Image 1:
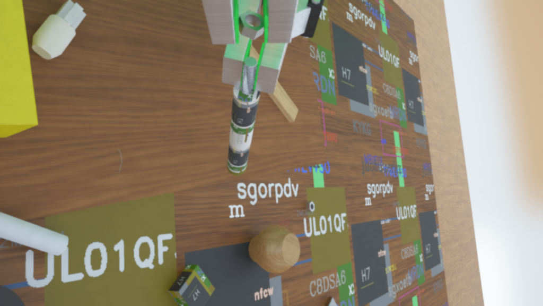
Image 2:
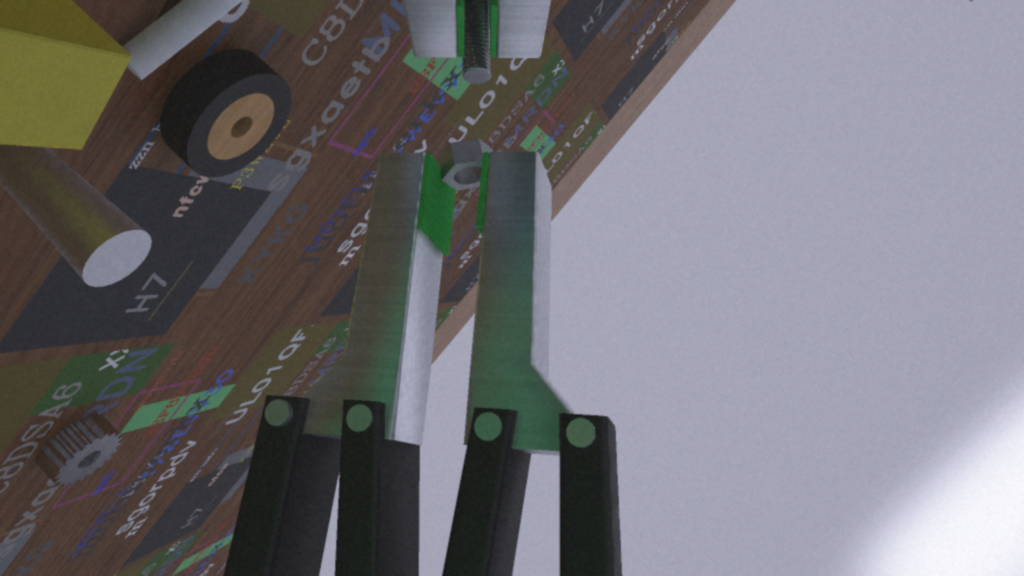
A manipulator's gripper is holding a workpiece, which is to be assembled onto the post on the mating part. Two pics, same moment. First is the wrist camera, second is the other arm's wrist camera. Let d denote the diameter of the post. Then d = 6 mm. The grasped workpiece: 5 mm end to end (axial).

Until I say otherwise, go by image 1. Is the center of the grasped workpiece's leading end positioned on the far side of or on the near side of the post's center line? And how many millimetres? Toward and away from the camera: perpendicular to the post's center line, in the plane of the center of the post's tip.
Far side, 2 mm
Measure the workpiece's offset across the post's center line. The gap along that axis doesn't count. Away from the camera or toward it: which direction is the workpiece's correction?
Toward the camera.
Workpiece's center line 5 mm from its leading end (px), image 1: [252, 20]
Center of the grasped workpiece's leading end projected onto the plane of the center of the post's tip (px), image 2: [464, 73]
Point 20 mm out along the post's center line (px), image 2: [477, 165]
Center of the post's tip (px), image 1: [250, 61]
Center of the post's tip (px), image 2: [476, 76]
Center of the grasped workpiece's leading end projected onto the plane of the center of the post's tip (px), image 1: [246, 58]
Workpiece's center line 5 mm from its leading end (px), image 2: [469, 175]
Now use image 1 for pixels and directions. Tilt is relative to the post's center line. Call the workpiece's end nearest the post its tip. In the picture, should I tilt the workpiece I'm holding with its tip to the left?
No
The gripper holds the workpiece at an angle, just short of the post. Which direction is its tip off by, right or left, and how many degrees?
Left, 11 degrees
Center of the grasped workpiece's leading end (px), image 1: [249, 29]
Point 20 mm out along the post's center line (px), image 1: [255, 30]
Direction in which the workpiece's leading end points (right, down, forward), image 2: [-0.21, -0.90, 0.37]
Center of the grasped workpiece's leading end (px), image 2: [465, 153]
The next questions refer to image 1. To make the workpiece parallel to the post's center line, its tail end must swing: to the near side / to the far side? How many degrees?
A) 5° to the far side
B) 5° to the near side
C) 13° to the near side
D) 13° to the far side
B
